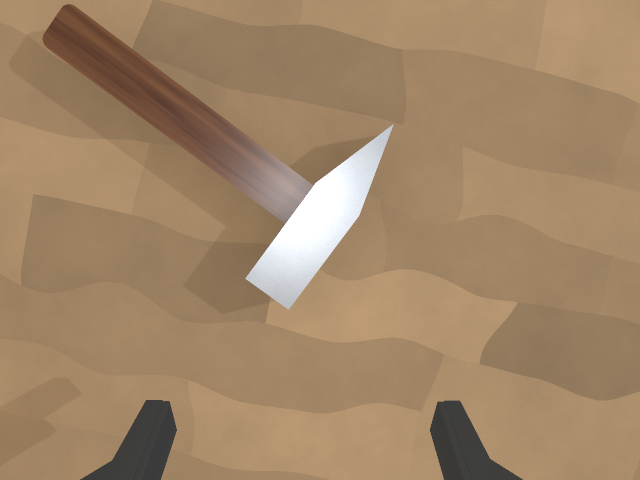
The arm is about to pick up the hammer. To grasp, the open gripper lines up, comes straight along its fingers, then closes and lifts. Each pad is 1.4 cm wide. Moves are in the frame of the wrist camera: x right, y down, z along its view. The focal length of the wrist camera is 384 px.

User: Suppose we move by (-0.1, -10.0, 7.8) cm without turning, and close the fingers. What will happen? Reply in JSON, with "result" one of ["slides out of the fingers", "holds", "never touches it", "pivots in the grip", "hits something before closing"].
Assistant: {"result": "never touches it"}
